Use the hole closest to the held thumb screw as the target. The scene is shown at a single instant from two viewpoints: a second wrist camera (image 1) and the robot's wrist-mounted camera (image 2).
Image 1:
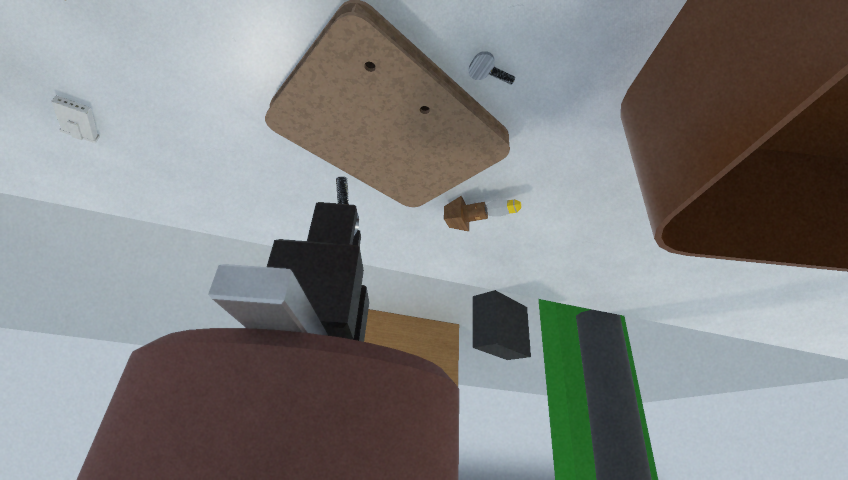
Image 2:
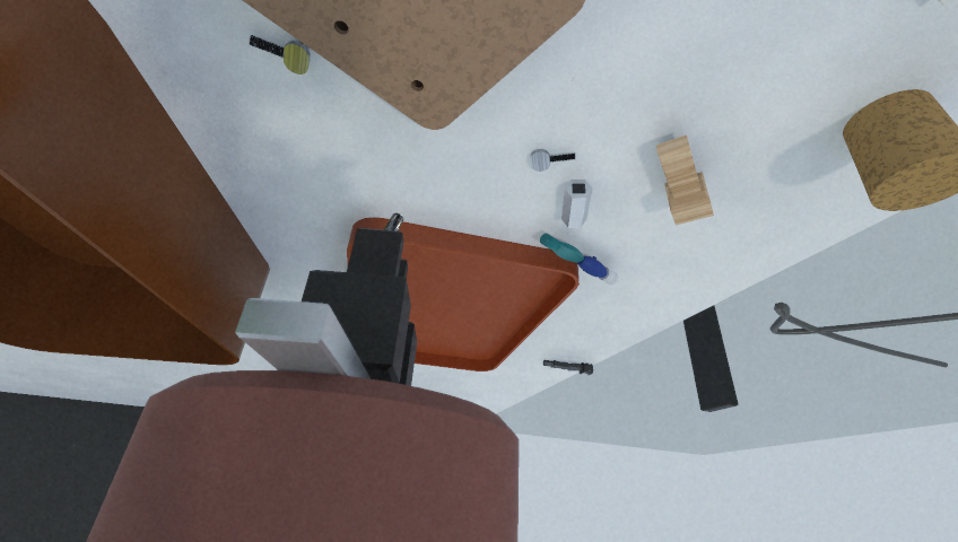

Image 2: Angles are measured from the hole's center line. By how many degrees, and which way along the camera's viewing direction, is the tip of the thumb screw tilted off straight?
11° away from the camera
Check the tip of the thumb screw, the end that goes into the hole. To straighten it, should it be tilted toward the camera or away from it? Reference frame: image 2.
Toward the camera
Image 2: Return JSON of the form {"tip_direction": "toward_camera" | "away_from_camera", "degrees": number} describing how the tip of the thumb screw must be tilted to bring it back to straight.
{"tip_direction": "toward_camera", "degrees": 11}
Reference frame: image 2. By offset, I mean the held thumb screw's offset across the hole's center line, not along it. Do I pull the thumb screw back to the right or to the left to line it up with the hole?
left
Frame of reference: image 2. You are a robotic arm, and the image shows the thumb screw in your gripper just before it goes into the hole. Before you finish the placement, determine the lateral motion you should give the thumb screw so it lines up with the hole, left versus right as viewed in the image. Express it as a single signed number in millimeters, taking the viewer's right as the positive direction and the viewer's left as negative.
-1.8 mm
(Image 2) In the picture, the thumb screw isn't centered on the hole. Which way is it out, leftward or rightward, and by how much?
Rightward, 1.8 mm
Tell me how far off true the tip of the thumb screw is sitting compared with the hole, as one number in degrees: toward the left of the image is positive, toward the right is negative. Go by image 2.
-14°
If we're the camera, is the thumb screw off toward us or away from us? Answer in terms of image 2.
away from us
